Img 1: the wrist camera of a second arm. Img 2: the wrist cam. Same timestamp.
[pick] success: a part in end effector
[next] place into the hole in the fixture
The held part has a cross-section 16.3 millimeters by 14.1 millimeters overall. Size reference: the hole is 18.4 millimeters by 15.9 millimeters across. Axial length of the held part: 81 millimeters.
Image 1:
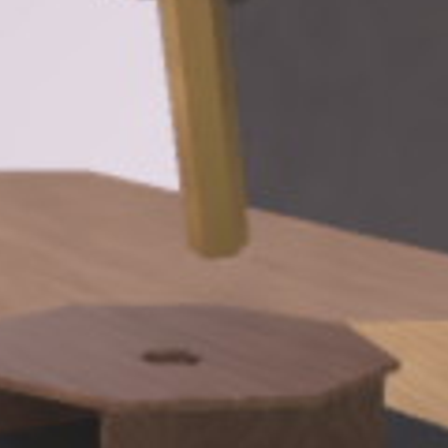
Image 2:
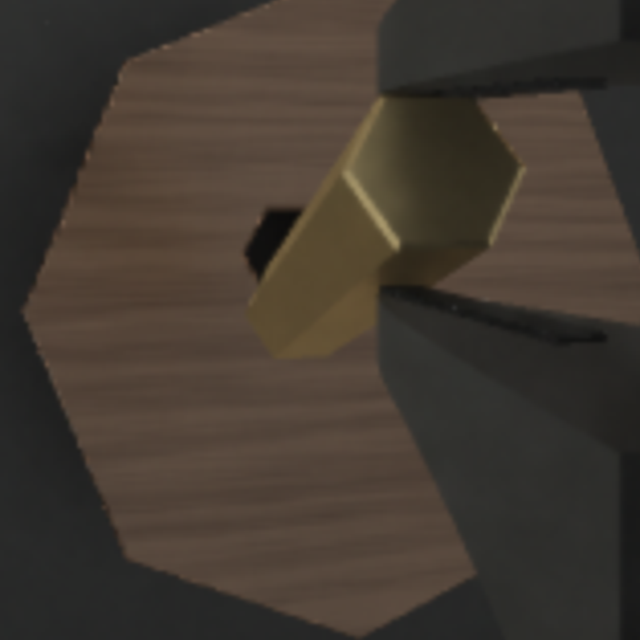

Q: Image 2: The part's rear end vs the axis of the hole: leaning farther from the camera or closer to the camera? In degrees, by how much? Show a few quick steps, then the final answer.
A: Tip at x=295, y=312
50 mm back along its center line: x=361, y=244
If it were straight, that would be at x=455, y=376
The difference has a component of 114.0 px closer to the camera
At about 8.16 px/mm, that's 114.0 / 8.16 = 14.0 mm
Its rear end leans asin(14.0 / 50) = 16° that way, so its tip points farther from the camera
Answer: Closer, 16 degrees
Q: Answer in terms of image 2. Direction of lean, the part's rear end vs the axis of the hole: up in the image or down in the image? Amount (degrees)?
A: Up, 13 degrees
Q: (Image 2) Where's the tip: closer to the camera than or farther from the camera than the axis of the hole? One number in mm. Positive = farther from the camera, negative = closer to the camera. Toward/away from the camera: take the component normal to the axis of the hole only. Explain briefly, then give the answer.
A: Image 2: tip at x=295, y=312, hole at x=292, y=253
Image 1: tip at x=218, y=246, hole at x=172, y=356
Let g be the gap along the axis, d the offset away from image 2's camera, and s the offset downward in image 2
s ≈ 9.3 mm
In image 2 it looks 2.7 mm out along the axis: 0.36 g + 0.93 d - 0.06 s = 2.7
In image 1 it looks 28.9 mm out along the axis: 0.97 g + 0.22 d + 0.06 s = 28.9
Solving: g = 31.2 mm, d = -8.6 mm
Answer: -8.6
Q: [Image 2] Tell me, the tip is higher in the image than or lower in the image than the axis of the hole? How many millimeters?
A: Lower, 9.3 mm
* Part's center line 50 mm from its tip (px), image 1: x=198, y=63
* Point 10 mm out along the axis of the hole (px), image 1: x=173, y=320
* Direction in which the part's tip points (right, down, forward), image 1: [0.07, 0.87, 0.48]
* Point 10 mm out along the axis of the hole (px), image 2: x=312, y=258
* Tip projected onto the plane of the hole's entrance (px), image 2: x=234, y=288
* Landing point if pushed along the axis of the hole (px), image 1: x=214, y=363
